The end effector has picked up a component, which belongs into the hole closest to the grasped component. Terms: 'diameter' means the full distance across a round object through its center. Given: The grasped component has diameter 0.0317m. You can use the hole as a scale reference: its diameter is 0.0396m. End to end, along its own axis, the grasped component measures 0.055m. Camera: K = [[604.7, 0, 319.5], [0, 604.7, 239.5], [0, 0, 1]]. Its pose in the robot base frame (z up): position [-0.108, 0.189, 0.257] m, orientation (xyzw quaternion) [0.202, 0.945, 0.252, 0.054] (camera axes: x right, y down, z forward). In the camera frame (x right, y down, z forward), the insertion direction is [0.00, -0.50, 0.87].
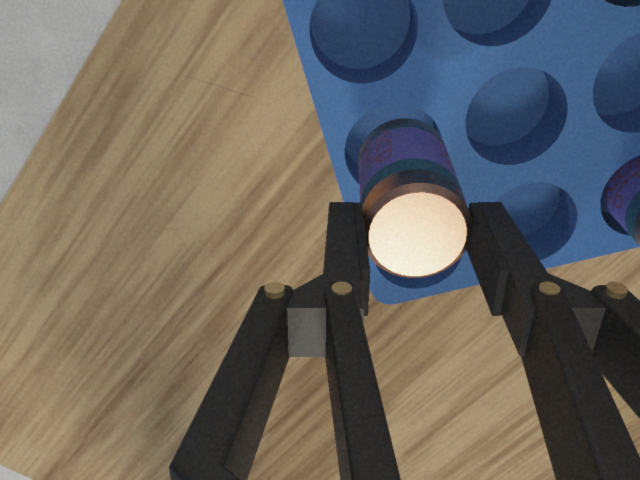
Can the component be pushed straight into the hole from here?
Not yet. Tilt the component's rear end 2.4 degrees to the right, pivoting on its leading end. Shift the component 6.3 mm further from the camera. Then guide it straight in.
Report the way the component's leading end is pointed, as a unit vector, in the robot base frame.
[-0.04, -0.01, -1.00]
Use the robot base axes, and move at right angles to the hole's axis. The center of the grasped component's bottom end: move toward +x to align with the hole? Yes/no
yes
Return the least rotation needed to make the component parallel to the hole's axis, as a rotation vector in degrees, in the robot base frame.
[0, -2, 0]
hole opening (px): [393, 151]
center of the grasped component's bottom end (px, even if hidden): [401, 158]
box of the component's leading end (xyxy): [364, 122, 440, 191]
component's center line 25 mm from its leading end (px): [408, 188]
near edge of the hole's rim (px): [380, 105]
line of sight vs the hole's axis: 22.5 degrees
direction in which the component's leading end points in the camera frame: [0.04, -0.52, 0.85]
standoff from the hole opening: 23.6 mm
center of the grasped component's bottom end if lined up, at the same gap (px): [400, 174]
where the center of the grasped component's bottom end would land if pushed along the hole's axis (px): [394, 135]
